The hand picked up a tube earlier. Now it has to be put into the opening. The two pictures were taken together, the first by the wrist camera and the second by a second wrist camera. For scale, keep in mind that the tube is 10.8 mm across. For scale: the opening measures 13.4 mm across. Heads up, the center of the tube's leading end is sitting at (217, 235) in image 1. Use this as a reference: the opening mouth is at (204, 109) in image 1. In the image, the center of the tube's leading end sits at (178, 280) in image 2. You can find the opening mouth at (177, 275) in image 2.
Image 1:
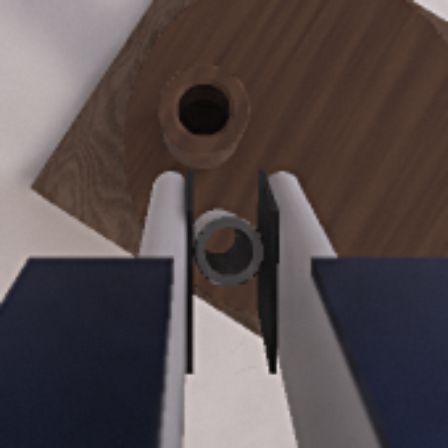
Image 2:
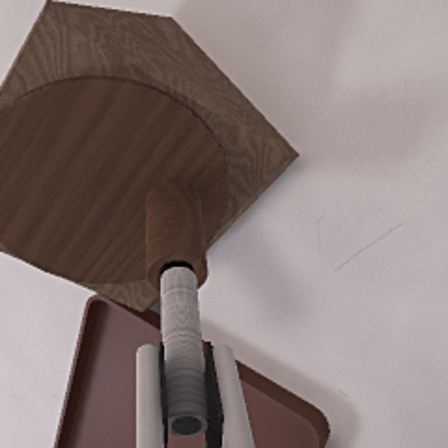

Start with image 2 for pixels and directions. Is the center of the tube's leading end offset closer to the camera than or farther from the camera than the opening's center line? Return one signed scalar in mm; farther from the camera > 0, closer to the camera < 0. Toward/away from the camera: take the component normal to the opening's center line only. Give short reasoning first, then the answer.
Tip at (178, 280), opening at (177, 275)
Gap along the axis ≈ 33.9 mm
Pushed straight in, it lands at (174, 209)
Its miss has a component of 65.7 px closer to the camera
Scale that way ≈ 2.07 px/mm
Offset = 65.7 / 2.07 = 31.7 mm
So: -31.7
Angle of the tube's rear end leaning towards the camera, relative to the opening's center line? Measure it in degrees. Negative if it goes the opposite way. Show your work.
If it were straight, the tube would be seen about 46° from end-on
It's seen about 43° from end-on
Its rear end leans 46 - 43 = 3° closer to the camera, so its tip points farther from the camera
So: 3
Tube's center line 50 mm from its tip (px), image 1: (228, 250)
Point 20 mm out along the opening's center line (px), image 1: (205, 96)
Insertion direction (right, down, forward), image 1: [0.00, 0.12, 0.99]
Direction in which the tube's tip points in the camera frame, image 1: [-0.01, 0.07, 1.00]
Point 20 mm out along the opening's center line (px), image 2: (179, 315)
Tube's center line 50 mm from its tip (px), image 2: (186, 420)
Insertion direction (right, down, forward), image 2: [0.00, -0.67, 0.74]
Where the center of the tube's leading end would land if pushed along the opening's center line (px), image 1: (213, 236)
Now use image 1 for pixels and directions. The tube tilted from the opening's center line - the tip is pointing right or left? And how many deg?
0°
